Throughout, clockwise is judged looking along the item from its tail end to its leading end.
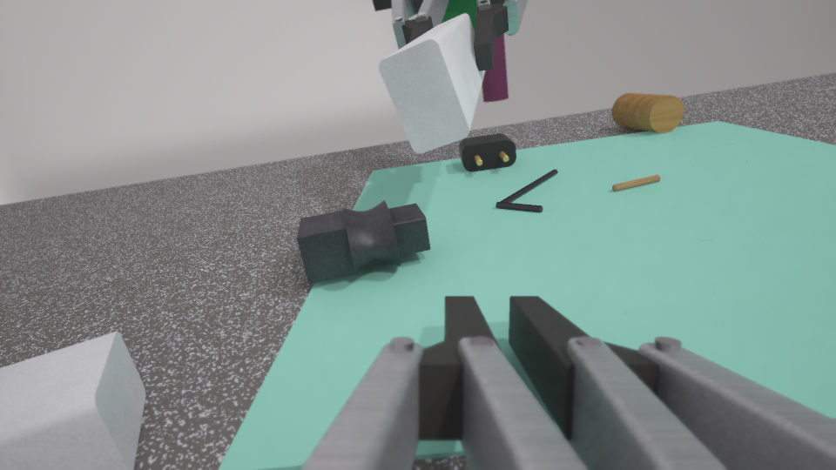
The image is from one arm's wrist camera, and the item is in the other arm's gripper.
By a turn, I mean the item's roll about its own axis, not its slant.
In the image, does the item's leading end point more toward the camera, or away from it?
Toward
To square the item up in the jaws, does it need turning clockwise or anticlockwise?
Anticlockwise
